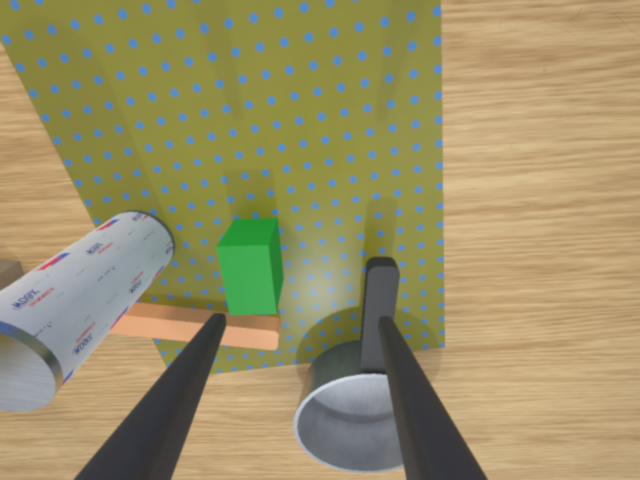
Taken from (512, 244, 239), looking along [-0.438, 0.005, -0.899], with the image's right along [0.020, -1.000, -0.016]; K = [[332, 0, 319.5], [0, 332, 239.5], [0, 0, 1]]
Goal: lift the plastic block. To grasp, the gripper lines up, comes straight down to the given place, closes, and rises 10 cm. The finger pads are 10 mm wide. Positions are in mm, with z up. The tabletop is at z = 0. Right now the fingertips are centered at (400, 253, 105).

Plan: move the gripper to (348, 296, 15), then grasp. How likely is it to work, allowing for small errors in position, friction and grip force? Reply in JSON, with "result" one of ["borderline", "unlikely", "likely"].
{"result": "unlikely"}

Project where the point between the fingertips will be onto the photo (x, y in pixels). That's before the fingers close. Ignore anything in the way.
(257, 297)

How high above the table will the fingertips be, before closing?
15 mm

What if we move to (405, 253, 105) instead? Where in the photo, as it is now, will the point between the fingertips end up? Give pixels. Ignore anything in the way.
(302, 313)

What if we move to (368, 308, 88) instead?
(212, 341)

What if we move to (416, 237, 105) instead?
(335, 296)
